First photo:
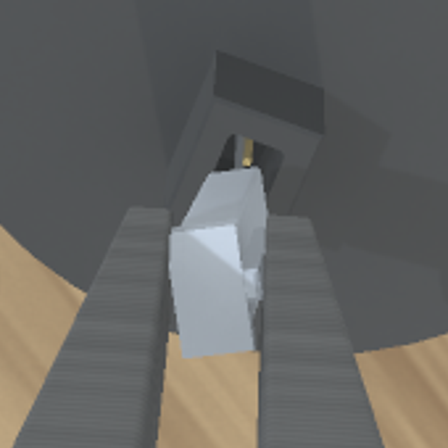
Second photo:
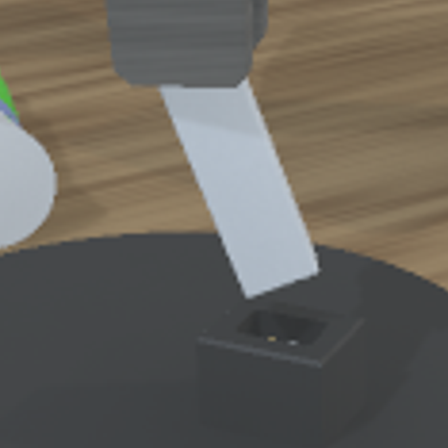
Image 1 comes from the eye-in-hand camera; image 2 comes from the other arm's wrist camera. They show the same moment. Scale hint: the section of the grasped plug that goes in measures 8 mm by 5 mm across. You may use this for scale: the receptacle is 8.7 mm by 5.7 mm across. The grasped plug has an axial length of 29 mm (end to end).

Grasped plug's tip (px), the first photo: [240, 213]
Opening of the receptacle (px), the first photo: [242, 180]
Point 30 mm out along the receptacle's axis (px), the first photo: [232, 367]
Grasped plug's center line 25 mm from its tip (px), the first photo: [214, 278]
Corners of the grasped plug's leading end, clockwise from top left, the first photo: [206, 173], [260, 166], [273, 253], [219, 260]
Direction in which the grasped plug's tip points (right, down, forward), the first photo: [0.12, 0.03, 0.99]
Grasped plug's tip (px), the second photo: [281, 276]
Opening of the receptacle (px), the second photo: [281, 327]
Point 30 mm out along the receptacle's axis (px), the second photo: [275, 52]
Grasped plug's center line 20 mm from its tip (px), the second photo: [212, 105]
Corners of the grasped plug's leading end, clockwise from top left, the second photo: [243, 279], [315, 253], [320, 274], [246, 300]
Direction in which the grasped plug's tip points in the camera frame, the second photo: [0.30, 0.82, 0.49]
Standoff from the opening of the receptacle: 5.9 mm
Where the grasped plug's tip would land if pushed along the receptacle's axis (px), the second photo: [282, 327]
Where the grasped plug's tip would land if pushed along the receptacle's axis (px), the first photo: [241, 181]
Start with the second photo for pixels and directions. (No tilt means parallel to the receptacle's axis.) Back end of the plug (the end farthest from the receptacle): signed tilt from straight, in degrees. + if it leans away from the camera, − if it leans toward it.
-1.6°
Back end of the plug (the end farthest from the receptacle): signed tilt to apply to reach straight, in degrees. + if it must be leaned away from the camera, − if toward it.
1.6°
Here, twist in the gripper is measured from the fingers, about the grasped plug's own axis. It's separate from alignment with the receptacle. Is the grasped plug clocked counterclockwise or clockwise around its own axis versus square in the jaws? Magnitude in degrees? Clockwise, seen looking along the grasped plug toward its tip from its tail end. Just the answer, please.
Counterclockwise, 11.6°
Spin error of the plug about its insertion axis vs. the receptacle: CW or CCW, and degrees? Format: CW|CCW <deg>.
CCW 30.6
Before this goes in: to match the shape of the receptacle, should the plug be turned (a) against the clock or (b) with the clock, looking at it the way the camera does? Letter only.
b
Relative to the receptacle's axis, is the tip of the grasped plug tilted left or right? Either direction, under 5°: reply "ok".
Right
